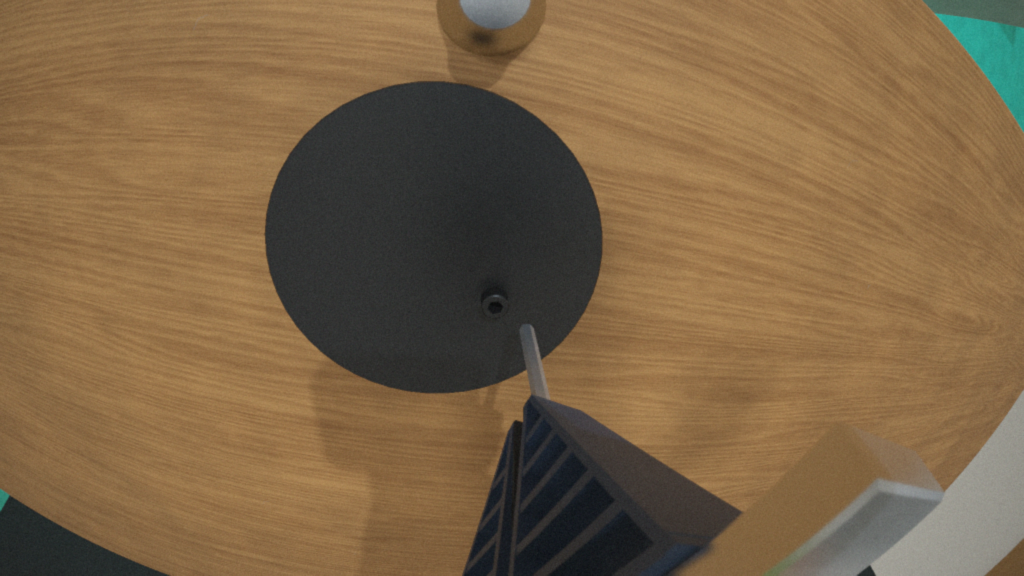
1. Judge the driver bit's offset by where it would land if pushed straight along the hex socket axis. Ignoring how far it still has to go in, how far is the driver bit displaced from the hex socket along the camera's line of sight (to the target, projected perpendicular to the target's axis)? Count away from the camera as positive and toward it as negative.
+4.4 mm
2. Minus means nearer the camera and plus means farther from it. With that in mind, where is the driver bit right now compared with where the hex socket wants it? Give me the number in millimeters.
+4.4 mm
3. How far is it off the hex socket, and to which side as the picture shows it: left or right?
7.8 mm to the right
